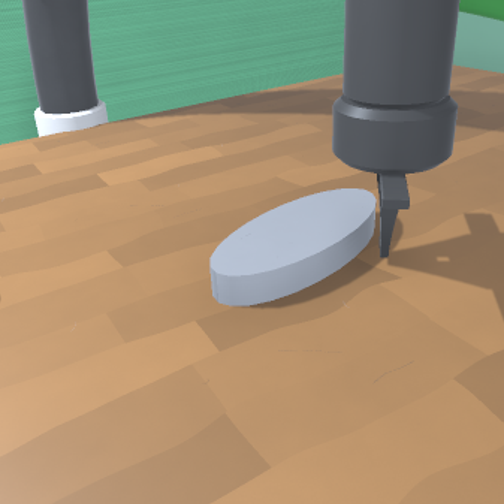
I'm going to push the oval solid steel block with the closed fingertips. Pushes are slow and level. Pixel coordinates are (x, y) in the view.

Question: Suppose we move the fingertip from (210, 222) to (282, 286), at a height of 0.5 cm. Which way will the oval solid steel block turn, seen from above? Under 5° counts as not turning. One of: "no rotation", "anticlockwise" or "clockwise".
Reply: anticlockwise
